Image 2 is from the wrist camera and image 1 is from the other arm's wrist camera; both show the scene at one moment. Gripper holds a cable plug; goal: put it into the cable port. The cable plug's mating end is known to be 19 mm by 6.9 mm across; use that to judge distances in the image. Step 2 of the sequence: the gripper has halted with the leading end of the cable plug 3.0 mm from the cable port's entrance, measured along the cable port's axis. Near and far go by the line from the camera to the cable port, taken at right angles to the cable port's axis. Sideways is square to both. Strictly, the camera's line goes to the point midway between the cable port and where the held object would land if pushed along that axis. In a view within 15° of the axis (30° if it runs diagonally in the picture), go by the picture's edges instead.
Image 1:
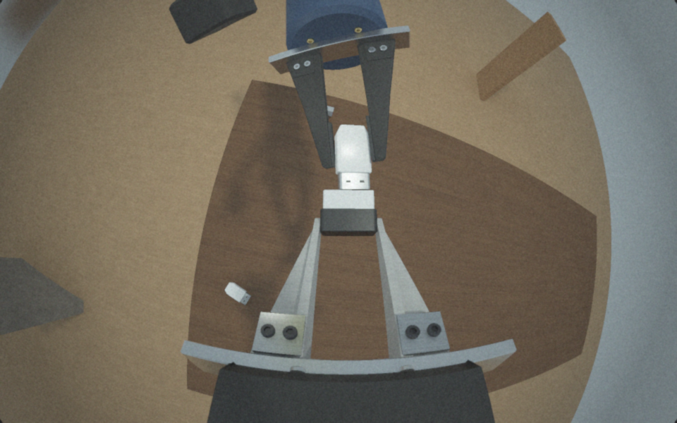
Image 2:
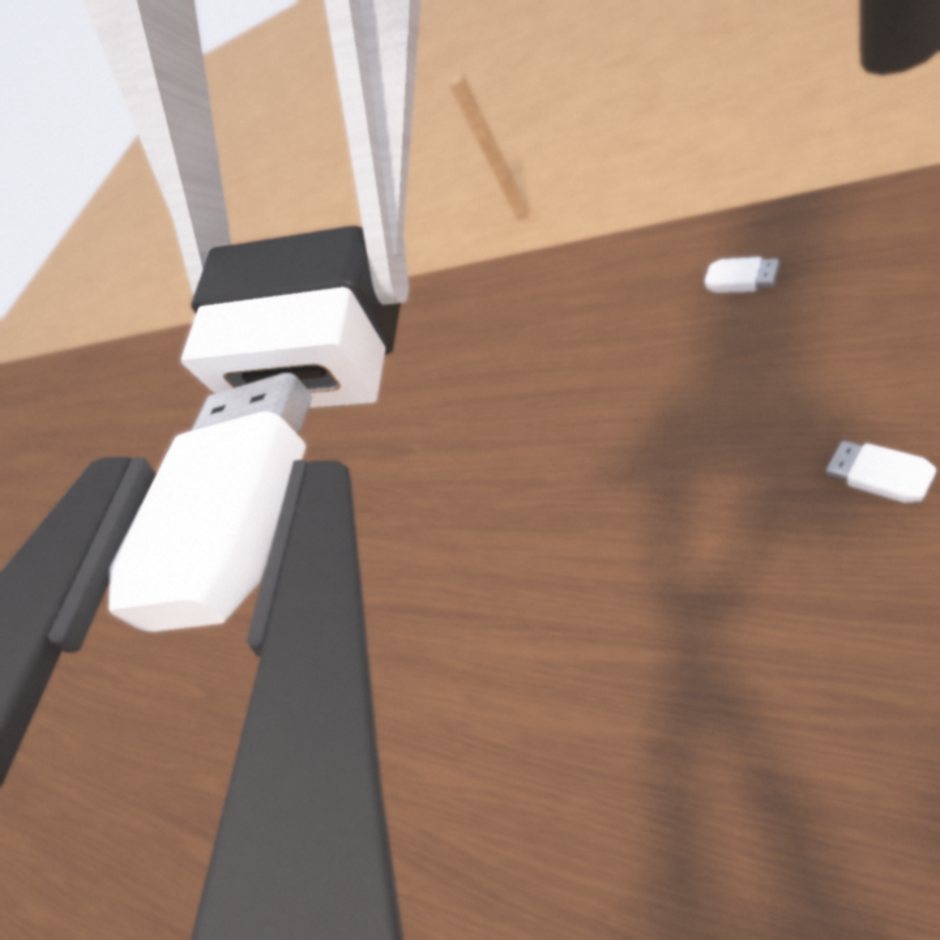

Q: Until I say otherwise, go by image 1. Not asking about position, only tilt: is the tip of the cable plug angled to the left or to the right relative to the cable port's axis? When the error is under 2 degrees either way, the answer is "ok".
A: ok
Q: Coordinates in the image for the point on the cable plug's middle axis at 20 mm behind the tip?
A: [353, 158]
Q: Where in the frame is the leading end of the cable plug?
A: [354, 189]
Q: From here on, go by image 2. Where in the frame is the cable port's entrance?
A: [281, 381]
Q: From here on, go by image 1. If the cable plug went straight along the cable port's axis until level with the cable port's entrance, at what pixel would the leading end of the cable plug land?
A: [354, 194]
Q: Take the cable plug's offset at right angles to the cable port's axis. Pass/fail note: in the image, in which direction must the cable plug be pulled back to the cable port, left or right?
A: Left
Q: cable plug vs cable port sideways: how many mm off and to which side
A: 4 mm, right
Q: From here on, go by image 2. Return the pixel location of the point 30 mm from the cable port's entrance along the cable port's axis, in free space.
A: [240, 546]
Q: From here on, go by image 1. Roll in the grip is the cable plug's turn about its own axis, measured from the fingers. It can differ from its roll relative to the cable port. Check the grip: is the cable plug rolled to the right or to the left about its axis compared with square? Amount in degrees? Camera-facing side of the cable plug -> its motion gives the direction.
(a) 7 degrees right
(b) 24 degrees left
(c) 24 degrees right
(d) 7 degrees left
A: c
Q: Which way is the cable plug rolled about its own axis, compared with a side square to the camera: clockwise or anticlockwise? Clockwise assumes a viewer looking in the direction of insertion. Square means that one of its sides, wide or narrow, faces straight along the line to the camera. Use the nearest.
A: anticlockwise
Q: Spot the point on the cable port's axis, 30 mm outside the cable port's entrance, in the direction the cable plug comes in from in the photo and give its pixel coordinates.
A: [348, 150]
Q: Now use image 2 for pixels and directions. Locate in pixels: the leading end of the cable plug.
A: [259, 397]
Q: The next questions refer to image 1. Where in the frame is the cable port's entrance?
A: [348, 194]
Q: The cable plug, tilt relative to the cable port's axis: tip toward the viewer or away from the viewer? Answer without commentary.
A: away
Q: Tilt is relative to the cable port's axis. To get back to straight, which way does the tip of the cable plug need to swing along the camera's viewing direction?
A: Toward the camera
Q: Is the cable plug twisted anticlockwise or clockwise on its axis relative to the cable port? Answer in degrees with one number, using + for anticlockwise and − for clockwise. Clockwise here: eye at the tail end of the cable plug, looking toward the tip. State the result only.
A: +10
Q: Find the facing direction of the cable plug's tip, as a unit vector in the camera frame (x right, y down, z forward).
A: [0.03, 1.00, -0.03]
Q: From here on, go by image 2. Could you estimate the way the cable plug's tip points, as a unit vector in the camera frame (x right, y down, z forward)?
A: [0.10, -0.78, 0.62]
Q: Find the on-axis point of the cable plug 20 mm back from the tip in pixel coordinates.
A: [220, 491]
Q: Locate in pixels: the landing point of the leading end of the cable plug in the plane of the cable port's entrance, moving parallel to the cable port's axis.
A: [263, 383]
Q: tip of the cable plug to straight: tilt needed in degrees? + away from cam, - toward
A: -11°
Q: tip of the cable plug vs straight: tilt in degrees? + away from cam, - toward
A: +11°
